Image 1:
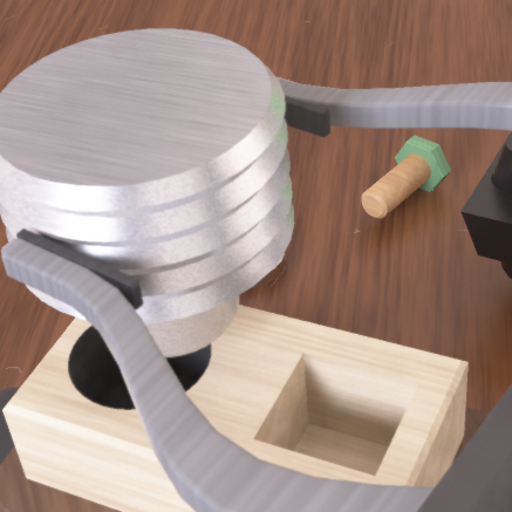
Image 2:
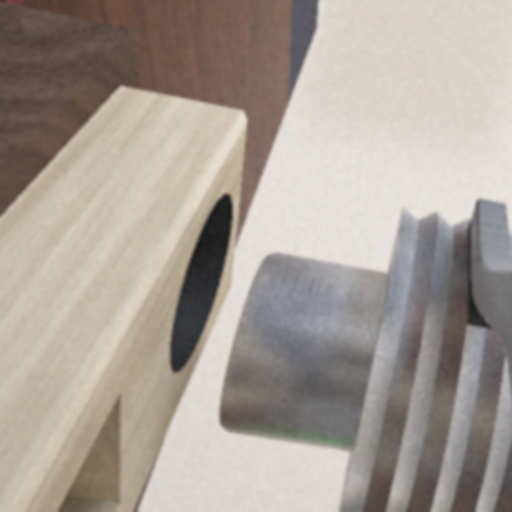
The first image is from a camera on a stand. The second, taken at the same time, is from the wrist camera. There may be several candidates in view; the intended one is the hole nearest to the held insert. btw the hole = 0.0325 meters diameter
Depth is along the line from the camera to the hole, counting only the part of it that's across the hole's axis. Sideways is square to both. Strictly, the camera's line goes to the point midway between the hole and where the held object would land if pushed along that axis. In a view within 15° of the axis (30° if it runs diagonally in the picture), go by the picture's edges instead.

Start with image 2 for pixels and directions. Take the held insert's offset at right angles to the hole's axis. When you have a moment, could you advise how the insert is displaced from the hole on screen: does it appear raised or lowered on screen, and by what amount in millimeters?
Lowered, 8.4 mm
